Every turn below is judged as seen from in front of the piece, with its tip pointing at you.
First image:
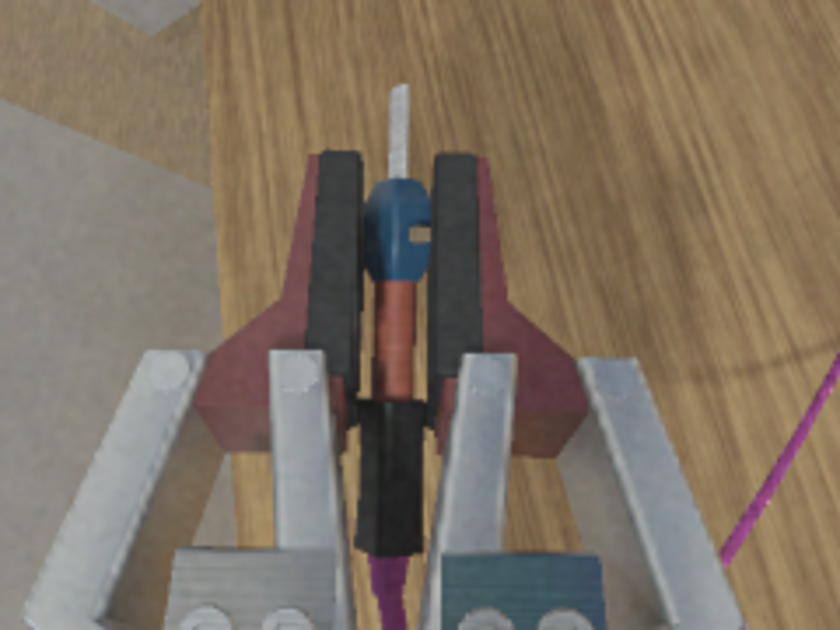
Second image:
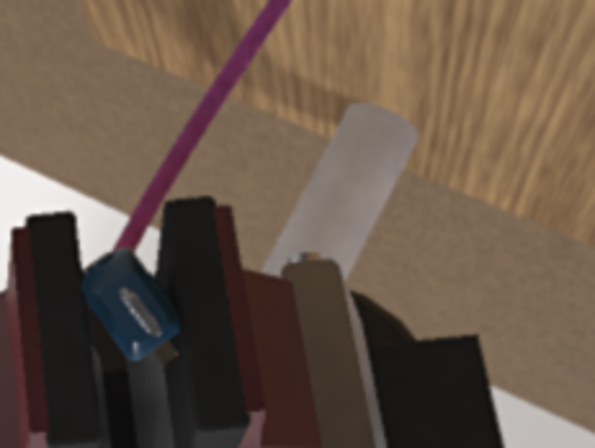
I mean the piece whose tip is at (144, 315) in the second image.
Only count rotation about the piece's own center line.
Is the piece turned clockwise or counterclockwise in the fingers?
counterclockwise
